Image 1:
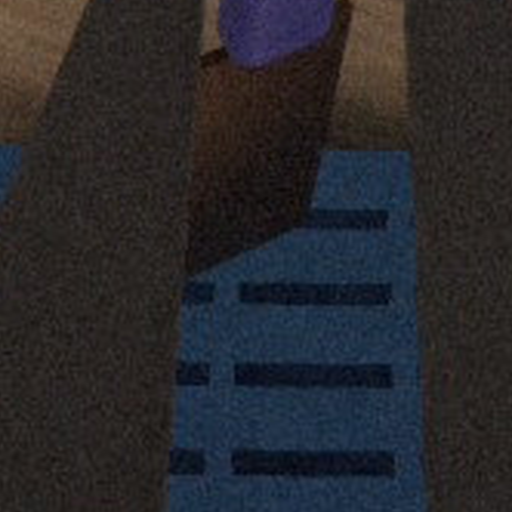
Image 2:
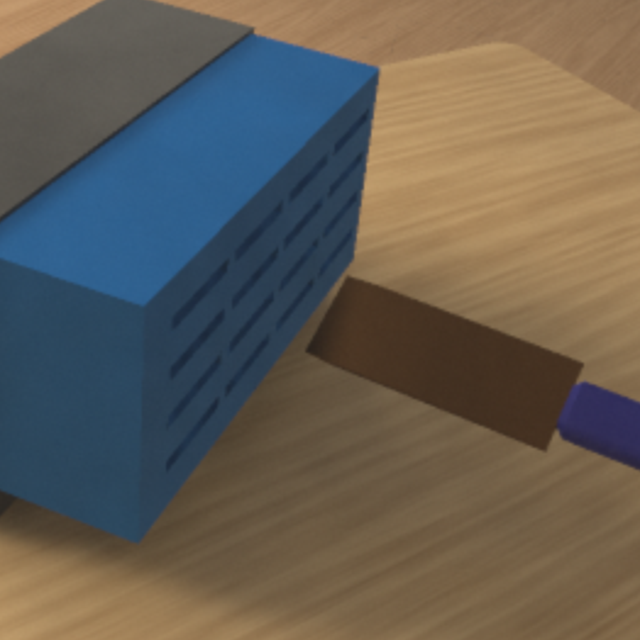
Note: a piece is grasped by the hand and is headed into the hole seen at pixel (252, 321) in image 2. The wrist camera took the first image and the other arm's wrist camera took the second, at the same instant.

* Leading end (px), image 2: (326, 313)
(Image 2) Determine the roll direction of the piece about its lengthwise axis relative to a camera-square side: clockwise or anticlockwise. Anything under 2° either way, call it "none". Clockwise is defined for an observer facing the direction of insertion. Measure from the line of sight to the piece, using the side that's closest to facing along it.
Clockwise
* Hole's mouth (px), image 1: (315, 293)
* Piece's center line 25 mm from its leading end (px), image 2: (416, 348)
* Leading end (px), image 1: (238, 252)
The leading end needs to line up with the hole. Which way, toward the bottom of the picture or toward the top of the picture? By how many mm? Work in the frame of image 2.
8 mm down
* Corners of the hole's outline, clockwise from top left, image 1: (239, 282), (391, 284), (391, 306), (237, 304)
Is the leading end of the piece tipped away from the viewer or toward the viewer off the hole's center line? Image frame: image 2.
Away
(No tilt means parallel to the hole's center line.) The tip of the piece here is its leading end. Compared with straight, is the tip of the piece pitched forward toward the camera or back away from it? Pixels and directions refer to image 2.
The tip is pitched back away from the camera.
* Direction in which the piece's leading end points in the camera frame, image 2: [-0.89, -0.33, 0.31]
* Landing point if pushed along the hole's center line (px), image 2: (273, 296)
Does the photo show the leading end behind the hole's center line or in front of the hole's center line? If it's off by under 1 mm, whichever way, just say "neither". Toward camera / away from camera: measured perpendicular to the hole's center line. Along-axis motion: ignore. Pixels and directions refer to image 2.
Behind
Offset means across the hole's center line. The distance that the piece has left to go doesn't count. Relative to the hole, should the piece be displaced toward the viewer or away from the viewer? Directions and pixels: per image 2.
Toward the viewer
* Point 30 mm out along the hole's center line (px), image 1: (317, 210)
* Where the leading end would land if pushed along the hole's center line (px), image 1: (240, 292)
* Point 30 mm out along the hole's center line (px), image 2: (364, 358)
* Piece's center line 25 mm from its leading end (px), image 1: (249, 177)
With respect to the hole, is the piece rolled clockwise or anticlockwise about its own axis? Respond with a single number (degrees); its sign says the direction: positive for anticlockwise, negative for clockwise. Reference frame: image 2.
+29
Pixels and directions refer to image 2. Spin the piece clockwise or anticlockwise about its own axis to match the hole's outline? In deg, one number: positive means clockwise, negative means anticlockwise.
+29
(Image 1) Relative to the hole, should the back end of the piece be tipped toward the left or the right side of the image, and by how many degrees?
Toward the left side, 5 degrees
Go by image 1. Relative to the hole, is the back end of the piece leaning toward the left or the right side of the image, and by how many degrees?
Toward the right side, 5 degrees
